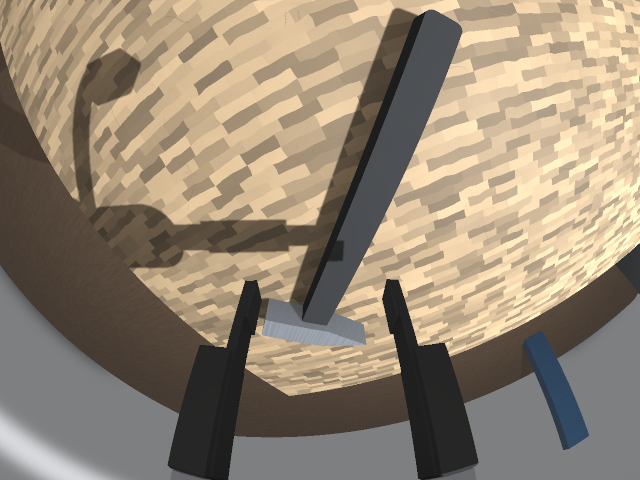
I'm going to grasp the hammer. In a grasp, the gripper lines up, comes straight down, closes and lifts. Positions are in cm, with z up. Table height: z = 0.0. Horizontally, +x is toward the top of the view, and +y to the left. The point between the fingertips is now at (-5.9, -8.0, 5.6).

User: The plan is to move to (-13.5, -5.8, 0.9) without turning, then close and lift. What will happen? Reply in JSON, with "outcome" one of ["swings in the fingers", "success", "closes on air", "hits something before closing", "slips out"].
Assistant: {"outcome": "success"}
